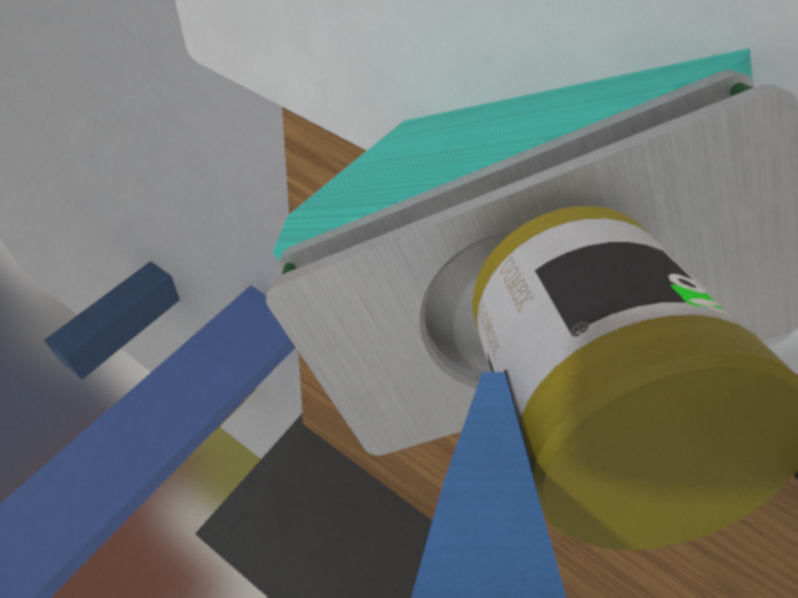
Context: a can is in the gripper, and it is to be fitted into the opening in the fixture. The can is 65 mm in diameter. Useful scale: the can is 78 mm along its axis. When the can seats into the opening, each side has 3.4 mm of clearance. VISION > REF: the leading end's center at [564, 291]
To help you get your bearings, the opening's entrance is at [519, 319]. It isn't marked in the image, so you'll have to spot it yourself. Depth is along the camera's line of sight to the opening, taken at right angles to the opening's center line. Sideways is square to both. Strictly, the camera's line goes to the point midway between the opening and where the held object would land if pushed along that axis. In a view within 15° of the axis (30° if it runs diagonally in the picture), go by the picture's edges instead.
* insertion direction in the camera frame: [0.00, -0.54, 0.84]
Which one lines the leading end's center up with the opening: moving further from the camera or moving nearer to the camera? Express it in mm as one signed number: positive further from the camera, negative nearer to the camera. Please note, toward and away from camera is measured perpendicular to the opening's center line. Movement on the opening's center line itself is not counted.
12.4
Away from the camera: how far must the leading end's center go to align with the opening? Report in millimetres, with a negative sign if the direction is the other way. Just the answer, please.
12.4
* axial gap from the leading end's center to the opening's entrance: 10.3 mm
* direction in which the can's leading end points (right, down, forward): [-0.08, -0.54, 0.84]
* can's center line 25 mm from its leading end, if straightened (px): [584, 334]
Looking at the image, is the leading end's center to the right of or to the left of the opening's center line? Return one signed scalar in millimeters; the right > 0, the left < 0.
18.4
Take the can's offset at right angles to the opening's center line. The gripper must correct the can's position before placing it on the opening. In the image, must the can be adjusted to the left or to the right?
To the left
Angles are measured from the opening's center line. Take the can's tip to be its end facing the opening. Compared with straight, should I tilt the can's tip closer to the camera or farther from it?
Farther from the camera.
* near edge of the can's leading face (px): [538, 219]
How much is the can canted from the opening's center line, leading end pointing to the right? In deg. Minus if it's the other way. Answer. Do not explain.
-4
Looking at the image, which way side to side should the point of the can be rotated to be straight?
Right
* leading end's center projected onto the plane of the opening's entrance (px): [556, 276]
